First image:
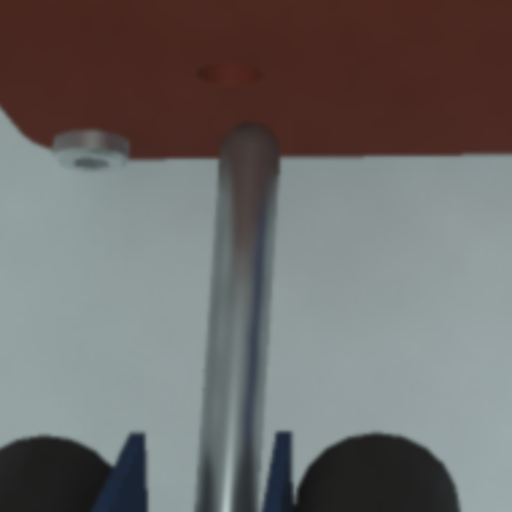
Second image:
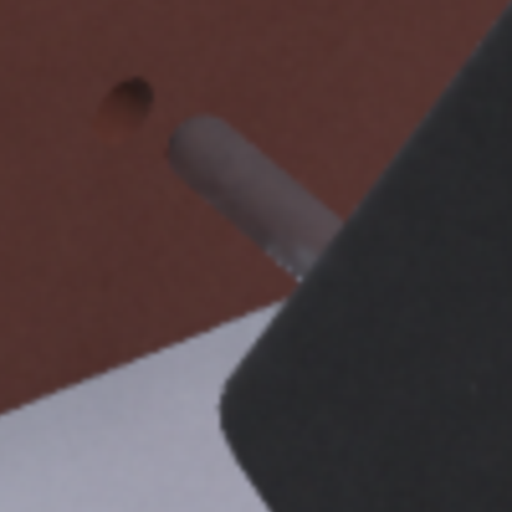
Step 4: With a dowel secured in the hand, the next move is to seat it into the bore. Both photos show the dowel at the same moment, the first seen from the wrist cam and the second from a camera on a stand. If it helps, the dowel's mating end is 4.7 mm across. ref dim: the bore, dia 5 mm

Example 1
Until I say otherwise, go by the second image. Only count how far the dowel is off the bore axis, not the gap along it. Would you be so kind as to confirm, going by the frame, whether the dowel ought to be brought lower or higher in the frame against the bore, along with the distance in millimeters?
Lower, 1.2 mm
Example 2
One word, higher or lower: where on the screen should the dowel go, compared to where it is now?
lower
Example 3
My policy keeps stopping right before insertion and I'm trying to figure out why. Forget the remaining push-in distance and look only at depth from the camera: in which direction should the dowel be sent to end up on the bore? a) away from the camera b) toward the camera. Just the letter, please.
b
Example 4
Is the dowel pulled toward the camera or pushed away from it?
pushed
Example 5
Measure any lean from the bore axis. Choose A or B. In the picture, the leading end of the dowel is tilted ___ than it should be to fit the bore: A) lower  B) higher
B
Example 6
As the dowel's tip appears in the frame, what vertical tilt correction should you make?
Tip tilted down
